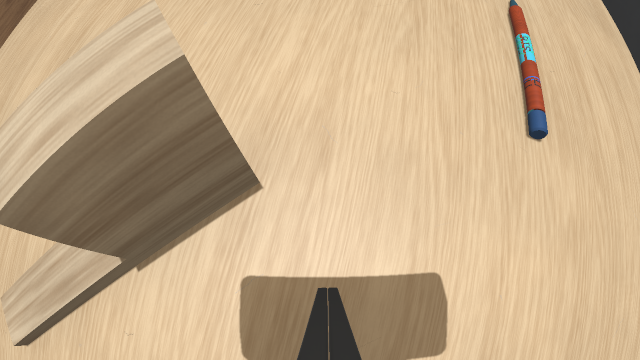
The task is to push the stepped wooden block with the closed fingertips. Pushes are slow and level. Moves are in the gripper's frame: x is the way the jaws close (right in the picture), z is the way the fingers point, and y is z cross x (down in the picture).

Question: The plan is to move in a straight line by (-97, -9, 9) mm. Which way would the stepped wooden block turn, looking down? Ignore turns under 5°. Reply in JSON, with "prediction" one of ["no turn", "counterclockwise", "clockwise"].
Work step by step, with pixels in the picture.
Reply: The push goes from (327, 295) to (99, 249).
In the picture, it goes mostly left.
The center of mass is at (110, 196). Projected to the push's height, it's at (142, 211).
The push's line passes below the center of mass.
Pushing left, below the center of mass, turns it clockwise.
Answer: {"prediction": "clockwise"}
